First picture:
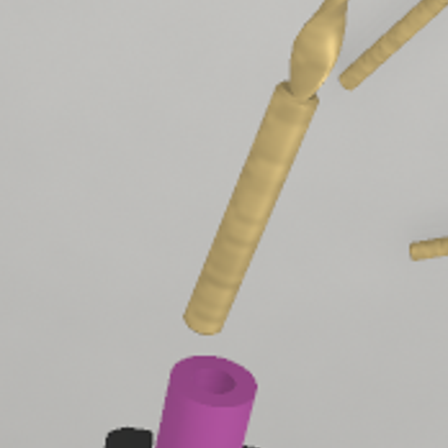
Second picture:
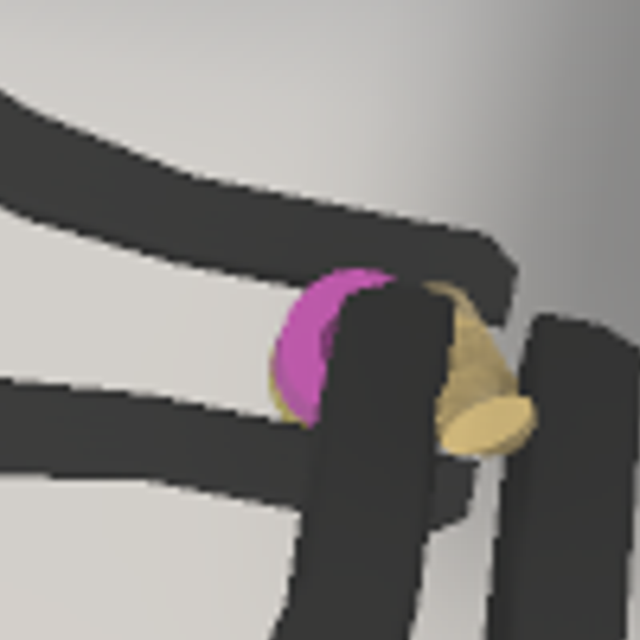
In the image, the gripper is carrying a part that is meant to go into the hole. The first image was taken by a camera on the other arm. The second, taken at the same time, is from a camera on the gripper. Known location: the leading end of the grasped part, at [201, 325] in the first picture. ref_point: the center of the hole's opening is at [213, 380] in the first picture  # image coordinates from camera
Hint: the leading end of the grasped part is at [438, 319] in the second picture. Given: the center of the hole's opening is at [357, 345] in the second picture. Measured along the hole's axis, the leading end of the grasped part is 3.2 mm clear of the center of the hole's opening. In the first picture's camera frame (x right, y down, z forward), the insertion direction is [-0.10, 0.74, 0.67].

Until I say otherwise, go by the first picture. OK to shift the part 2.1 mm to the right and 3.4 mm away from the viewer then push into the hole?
Not yet. That move goes the wrong way. Tilt the part's rear end 9° to the left, pivoting on its leading end. Shift the part 2.1 mm to the right and 3.4 mm toward the viewer. Then slide it straight in.
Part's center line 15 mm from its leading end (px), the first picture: [262, 178]
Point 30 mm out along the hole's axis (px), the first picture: [289, 54]
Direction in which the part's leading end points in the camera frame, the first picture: [-0.25, 0.70, 0.67]
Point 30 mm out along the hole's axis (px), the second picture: [394, 298]
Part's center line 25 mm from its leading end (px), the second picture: [458, 363]
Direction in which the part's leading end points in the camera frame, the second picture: [0.05, -0.14, 0.99]
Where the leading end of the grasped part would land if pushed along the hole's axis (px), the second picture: [433, 324]
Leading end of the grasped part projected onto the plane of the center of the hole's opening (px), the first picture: [194, 354]

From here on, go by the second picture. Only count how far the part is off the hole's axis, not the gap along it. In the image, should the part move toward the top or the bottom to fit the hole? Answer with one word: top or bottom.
bottom

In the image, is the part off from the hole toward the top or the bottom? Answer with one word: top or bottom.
top
